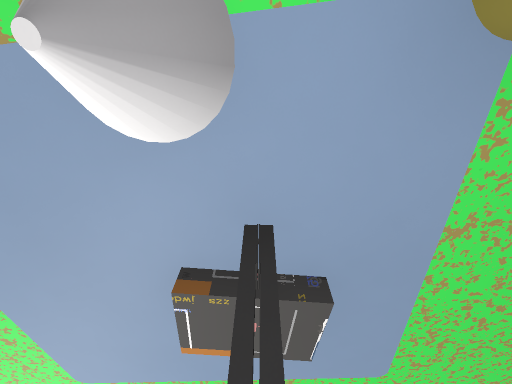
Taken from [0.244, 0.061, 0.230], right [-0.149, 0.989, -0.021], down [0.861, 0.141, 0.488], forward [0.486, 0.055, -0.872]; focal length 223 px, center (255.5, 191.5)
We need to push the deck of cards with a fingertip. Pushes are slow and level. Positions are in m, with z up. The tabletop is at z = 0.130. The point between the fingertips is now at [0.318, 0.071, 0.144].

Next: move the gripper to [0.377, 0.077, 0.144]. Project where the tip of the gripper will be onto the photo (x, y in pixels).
[252, 310]

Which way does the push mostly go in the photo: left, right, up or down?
down

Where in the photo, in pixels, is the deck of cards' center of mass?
[250, 317]

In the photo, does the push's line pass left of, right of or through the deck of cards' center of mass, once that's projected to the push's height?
Through it

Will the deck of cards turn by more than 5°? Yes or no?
No
